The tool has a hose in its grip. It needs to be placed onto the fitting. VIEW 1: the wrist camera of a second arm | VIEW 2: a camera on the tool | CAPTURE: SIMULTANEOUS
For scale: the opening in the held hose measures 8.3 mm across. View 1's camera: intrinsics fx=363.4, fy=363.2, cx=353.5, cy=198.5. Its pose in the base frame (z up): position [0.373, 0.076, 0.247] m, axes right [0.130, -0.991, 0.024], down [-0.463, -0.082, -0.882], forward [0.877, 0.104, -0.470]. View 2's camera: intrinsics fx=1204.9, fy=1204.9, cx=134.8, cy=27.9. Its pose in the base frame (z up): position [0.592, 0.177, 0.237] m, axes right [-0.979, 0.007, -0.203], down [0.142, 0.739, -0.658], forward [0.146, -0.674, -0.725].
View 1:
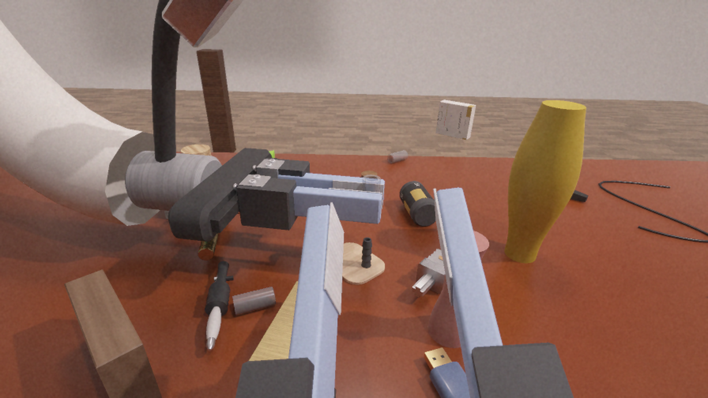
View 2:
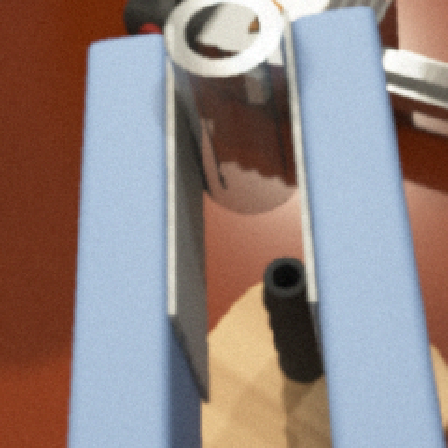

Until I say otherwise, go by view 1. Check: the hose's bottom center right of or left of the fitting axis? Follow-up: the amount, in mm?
1 mm right
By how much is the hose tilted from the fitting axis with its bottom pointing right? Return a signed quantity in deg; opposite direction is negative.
0
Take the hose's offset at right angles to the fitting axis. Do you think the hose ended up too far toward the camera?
No
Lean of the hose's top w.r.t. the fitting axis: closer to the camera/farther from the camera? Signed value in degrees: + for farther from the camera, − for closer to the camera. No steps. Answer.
-1
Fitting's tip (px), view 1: [367, 239]
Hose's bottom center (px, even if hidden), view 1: [369, 210]
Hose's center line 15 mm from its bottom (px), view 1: [370, 192]
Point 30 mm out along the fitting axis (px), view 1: [369, 204]
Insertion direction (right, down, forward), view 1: [-0.02, 0.88, 0.47]
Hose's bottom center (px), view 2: [252, 171]
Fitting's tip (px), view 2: [285, 276]
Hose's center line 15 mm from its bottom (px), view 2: [236, 95]
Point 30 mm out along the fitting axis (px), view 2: [257, 147]
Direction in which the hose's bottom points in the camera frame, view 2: [0.19, 0.66, 0.73]
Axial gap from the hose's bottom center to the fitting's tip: 24 mm
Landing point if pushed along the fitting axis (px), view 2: [276, 273]
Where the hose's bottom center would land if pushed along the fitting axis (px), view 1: [368, 238]
